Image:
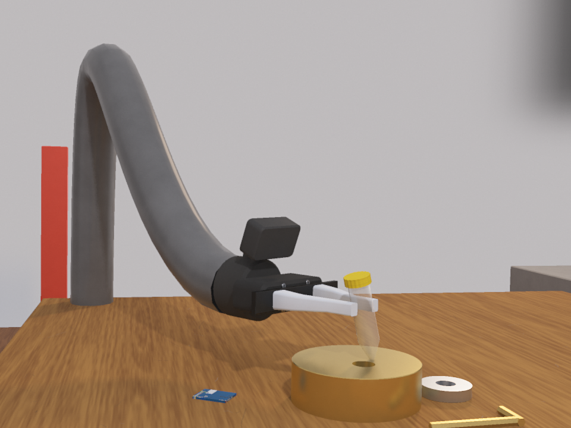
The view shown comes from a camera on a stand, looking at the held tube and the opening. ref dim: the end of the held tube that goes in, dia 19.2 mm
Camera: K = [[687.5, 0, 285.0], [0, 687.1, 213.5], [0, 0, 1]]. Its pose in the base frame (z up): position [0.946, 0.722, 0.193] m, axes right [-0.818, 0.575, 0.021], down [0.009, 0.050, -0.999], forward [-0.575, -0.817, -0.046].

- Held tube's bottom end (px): (372, 358)
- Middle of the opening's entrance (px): (363, 364)
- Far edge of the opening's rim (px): (363, 361)
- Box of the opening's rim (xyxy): [352, 361, 375, 367]
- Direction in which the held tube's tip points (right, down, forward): [0.20, 0.96, 0.19]
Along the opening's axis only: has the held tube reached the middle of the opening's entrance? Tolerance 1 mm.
Yes
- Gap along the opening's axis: 1 mm
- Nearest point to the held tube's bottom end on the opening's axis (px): (363, 363)
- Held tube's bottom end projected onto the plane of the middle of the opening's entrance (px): (372, 359)
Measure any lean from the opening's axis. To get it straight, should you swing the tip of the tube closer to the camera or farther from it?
closer
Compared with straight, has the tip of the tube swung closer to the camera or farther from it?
farther
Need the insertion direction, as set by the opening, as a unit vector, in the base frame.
[0.00, 0.00, -1.00]
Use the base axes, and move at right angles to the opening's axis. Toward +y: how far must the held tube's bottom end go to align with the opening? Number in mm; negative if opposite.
7
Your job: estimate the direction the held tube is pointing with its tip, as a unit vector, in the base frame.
[-0.26, 0.01, -0.97]
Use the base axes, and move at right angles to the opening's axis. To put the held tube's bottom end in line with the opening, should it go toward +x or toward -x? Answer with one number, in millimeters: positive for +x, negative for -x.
17
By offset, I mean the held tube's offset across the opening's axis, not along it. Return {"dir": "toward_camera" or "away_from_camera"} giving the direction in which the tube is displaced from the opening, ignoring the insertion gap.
{"dir": "away_from_camera"}
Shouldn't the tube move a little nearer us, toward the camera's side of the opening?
Yes
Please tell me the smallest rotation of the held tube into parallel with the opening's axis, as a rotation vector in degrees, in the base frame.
[-1, -15, 0]
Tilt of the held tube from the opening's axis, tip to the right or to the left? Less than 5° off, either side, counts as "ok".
Right
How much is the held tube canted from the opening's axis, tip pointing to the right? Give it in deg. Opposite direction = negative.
11.4
